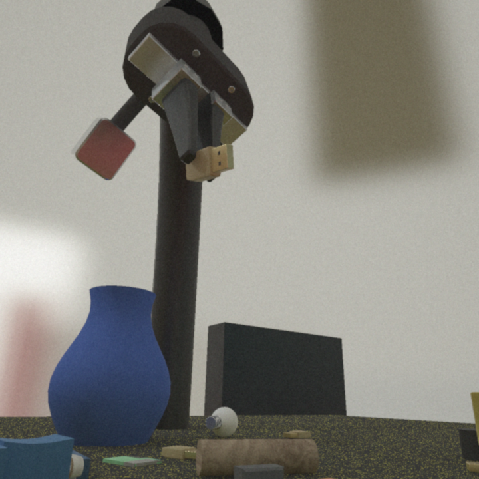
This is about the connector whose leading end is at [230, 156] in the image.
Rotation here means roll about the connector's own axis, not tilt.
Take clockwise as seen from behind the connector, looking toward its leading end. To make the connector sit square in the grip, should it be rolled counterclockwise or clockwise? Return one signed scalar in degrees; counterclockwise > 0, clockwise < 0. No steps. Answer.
+30
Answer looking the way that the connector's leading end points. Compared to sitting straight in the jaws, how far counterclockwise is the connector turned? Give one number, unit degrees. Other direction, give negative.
-30
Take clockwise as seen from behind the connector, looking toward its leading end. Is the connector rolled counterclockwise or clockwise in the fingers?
Clockwise
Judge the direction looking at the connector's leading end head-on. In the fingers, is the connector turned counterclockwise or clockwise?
Counterclockwise
